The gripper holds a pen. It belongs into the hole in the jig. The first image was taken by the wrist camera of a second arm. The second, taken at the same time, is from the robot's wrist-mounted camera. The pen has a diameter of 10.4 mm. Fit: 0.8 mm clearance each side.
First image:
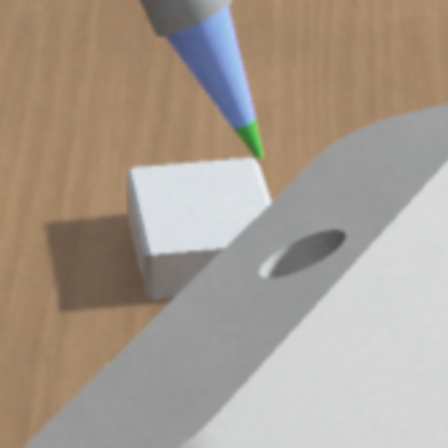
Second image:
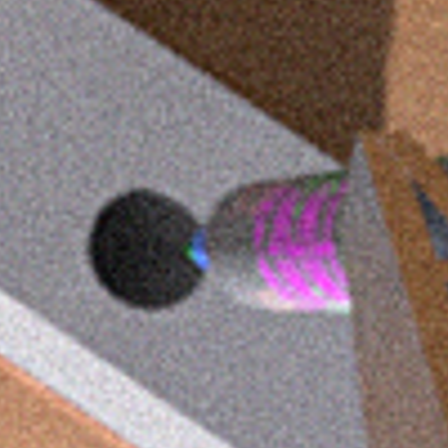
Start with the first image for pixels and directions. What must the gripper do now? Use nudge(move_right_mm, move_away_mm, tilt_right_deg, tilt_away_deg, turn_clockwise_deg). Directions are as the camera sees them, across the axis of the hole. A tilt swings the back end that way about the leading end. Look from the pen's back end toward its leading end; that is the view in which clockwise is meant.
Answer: nudge(-0.2, 0.0, 0, 0, 0)
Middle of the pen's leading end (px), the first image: (259, 157)
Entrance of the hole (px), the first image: (302, 253)
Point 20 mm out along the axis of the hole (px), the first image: (237, 115)
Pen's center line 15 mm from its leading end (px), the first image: (209, 51)
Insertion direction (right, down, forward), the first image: [0.41, 0.88, 0.23]
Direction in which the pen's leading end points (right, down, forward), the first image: [0.41, 0.89, 0.22]
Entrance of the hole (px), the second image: (149, 248)
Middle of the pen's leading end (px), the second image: (192, 248)
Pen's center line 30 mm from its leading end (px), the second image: (311, 242)
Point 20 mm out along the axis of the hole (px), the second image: (212, 245)
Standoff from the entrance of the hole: 13.9 mm
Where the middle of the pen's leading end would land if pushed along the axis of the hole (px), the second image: (149, 251)
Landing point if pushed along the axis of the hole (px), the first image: (304, 252)
